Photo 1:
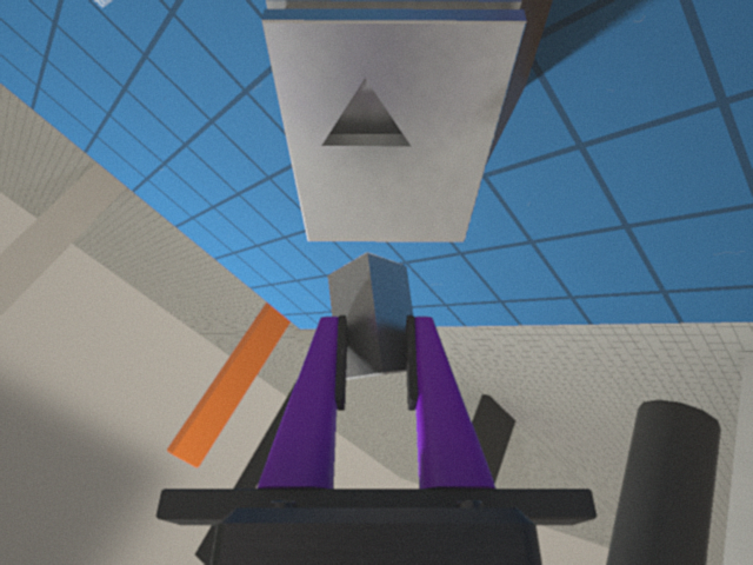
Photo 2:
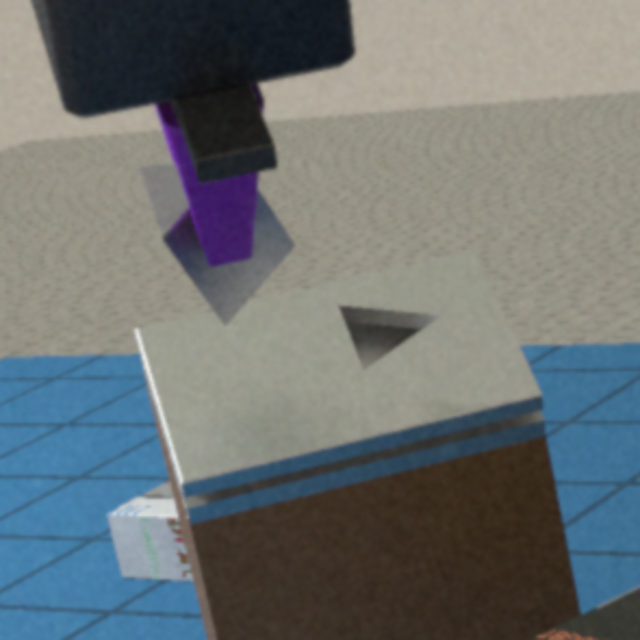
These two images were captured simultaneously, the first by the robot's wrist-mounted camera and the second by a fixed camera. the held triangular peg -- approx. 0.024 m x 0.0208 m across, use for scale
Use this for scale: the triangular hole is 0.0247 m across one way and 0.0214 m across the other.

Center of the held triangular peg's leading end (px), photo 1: [367, 263]
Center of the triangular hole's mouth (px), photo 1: [365, 125]
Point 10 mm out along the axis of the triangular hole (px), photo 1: [365, 153]
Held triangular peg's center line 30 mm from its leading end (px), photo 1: [380, 369]
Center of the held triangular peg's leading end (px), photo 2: [240, 276]
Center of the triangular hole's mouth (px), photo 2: [381, 330]
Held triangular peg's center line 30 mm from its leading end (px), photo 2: [181, 191]
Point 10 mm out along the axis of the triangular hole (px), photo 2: [376, 295]
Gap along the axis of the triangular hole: 24 mm
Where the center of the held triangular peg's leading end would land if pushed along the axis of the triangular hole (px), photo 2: [256, 360]
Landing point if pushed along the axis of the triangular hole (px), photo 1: [367, 198]

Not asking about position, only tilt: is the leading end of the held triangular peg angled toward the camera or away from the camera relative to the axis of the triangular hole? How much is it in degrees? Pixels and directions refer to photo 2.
Away, 10°

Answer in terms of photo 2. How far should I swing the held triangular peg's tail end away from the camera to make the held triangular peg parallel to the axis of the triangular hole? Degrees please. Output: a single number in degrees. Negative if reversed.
10

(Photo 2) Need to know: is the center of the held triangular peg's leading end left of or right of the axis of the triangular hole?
Left

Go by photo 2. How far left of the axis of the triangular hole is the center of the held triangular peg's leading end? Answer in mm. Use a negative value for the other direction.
29

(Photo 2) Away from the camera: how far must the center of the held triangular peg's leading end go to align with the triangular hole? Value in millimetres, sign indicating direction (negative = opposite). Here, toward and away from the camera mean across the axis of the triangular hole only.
4

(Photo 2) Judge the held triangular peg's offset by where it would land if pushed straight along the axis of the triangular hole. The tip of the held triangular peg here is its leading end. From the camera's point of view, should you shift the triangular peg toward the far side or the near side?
The far side

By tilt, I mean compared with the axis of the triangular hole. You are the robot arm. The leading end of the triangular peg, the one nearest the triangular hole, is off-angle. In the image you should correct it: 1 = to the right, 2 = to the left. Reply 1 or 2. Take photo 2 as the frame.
2
